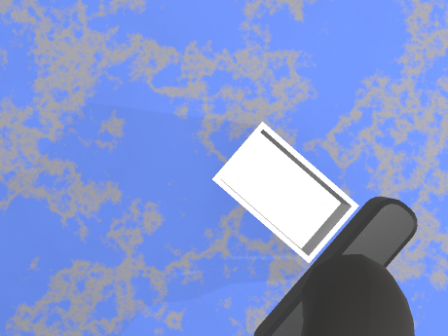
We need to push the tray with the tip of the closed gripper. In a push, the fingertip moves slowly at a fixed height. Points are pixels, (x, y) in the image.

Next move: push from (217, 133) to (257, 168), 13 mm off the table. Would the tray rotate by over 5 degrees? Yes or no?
No
